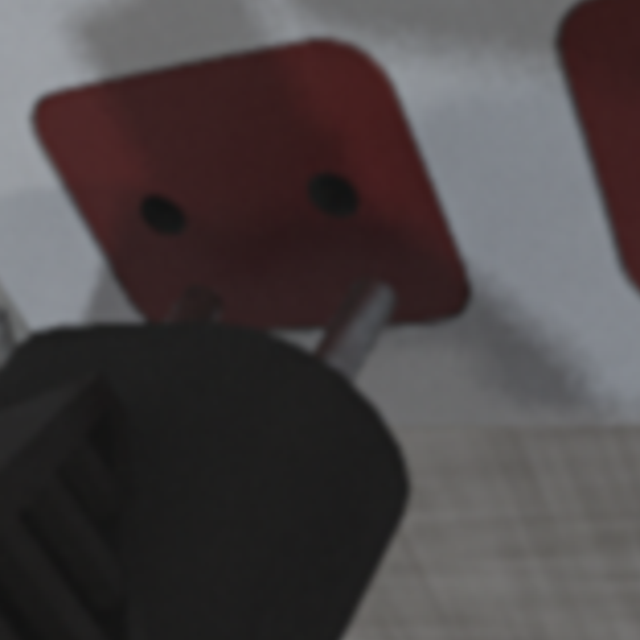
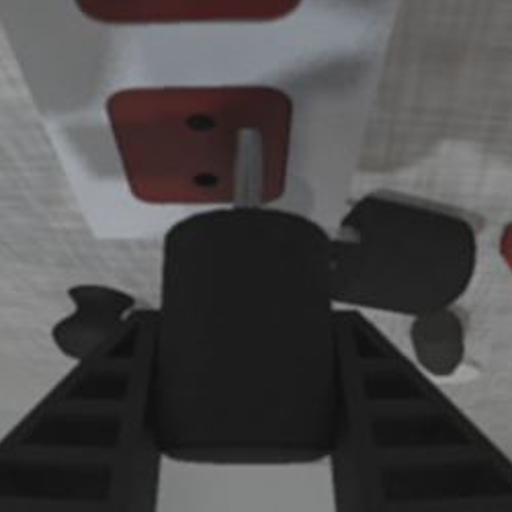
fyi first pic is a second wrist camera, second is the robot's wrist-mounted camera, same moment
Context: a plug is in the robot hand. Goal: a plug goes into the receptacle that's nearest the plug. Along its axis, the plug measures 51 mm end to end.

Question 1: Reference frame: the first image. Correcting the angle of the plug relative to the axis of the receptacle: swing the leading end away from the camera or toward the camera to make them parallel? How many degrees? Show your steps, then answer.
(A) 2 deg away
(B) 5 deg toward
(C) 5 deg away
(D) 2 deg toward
If it were straight, the plug would be seen about 47° from end-on
It's seen about 49° from end-on
Its rear end leans 49 - 47 = 2° away from the camera, so its leading end points toward the camera
So: A
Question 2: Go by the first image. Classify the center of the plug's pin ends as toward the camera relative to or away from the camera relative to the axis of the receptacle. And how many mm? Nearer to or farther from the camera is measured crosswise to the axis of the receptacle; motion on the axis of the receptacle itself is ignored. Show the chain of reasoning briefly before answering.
The first image: leading end at [287, 295], receptacle at [244, 205]
The second image: leading end at [247, 161], receptacle at [203, 153]
Let g be the gap along the axis, d the offset away from the first image's camera, and s the offset to the right in the first image
s ≈ 7.7 mm
In the first image it looks 4.9 mm out along the axis: 0.71 g + 0.71 d - 0.03 s = 4.9
In the second image it looks 7.9 mm across the axis (right is positive): 0.74 d + 0.67 s = 7.9
Solving: g = 3.5 mm, d = 3.7 mm
So: away, 3.7 mm
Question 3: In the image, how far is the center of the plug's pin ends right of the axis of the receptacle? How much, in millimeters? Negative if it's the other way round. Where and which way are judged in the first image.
7.7
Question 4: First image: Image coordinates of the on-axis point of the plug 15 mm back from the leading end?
[217, 405]
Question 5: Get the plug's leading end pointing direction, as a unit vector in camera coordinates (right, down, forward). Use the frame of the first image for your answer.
[0.49, -0.72, 0.49]
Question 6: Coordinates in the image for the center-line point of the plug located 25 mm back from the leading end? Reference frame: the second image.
[246, 295]
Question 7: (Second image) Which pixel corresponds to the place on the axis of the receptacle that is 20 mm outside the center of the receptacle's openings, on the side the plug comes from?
[199, 250]
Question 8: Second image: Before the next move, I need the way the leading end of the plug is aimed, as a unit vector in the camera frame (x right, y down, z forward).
[0.01, -0.96, 0.30]
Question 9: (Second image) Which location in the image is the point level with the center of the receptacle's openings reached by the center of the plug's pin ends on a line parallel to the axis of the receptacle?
[247, 144]
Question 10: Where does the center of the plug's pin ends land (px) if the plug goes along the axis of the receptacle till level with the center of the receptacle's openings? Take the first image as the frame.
[301, 270]
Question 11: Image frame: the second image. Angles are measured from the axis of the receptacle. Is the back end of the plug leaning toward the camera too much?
No
